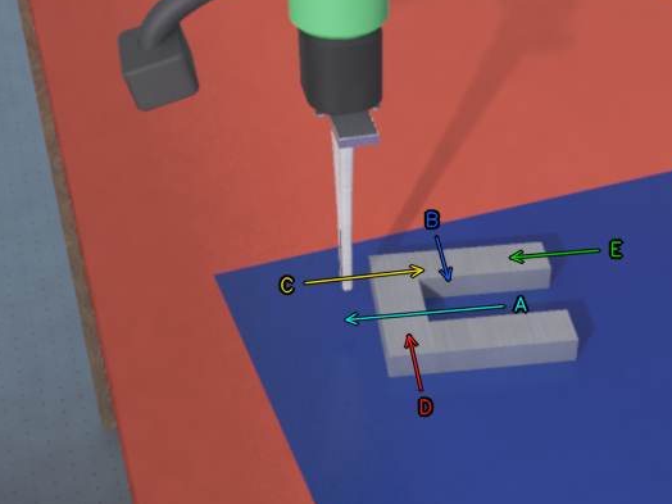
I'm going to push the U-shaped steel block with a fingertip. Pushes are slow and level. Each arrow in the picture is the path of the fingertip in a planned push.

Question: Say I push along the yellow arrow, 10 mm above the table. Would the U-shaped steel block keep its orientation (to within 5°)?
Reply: No
